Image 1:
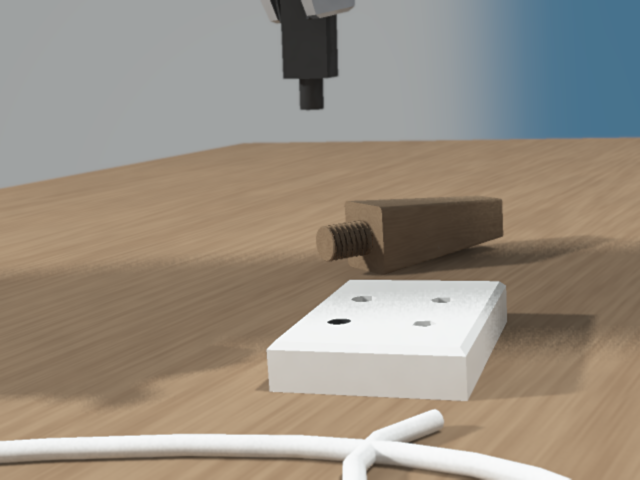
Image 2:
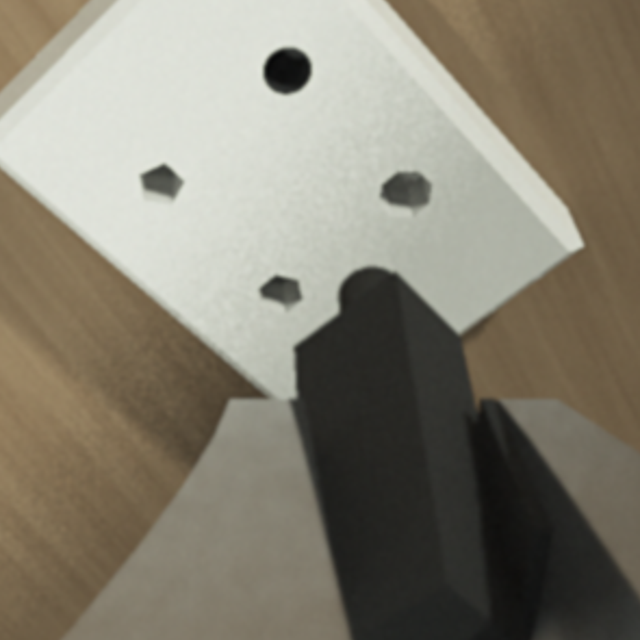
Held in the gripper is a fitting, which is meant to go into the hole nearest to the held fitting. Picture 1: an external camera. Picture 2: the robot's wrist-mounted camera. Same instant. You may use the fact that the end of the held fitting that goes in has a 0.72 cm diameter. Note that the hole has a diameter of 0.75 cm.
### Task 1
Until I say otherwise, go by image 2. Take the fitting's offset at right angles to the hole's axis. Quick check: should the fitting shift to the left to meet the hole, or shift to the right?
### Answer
It should shift to the left.
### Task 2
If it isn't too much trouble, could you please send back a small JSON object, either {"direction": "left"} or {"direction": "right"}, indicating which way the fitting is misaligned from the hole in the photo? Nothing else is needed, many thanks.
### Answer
{"direction": "right"}
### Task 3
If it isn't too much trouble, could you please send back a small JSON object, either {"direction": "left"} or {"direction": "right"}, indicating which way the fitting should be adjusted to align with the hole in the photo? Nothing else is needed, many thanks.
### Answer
{"direction": "left"}
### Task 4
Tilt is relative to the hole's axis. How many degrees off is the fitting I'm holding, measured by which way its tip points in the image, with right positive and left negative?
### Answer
2°
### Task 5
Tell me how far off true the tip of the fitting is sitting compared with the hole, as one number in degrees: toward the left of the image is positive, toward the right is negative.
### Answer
-2°
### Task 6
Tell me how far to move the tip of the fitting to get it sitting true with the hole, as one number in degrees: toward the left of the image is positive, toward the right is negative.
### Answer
2°
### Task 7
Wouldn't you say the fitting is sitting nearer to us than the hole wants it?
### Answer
Yes
